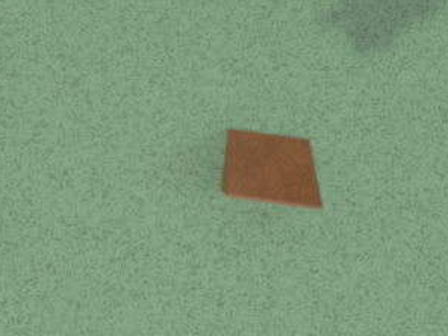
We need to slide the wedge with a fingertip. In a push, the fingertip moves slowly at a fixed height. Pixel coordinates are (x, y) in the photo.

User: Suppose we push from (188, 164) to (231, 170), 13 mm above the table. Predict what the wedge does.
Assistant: It slides along with almost no turn.
